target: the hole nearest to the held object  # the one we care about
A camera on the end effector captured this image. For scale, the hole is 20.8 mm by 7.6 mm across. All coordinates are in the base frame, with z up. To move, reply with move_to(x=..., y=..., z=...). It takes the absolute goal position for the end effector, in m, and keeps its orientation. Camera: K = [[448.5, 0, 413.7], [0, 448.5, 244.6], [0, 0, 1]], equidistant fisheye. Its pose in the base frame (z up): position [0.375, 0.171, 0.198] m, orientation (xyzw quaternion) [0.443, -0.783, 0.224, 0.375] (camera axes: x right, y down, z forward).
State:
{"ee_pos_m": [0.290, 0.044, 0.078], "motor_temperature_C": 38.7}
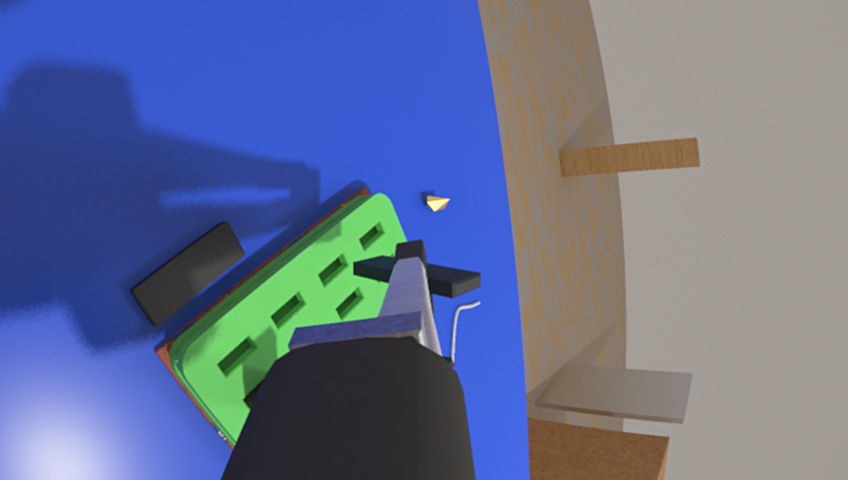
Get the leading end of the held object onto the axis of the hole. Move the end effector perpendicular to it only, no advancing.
move_to(x=0.284, y=0.041, z=0.078)

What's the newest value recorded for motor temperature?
38.7 C

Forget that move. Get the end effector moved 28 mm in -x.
move_to(x=0.262, y=0.044, z=0.078)
